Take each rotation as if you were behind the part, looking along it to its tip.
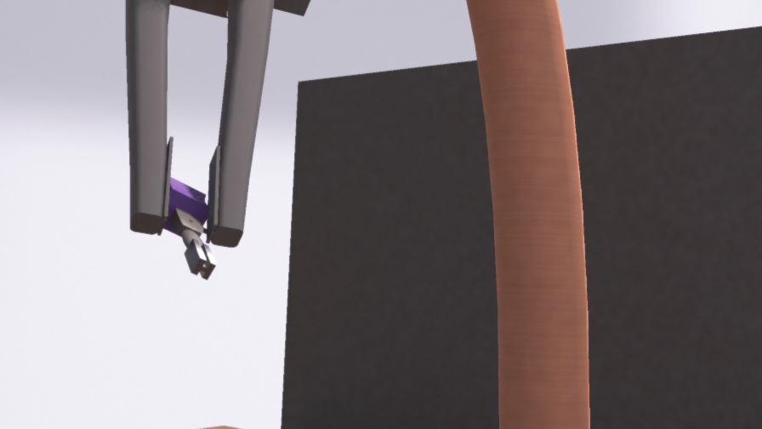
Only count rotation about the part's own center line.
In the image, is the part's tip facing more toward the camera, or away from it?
Toward
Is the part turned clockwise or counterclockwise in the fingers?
Counterclockwise
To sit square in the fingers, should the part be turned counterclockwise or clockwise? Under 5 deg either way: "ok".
Clockwise
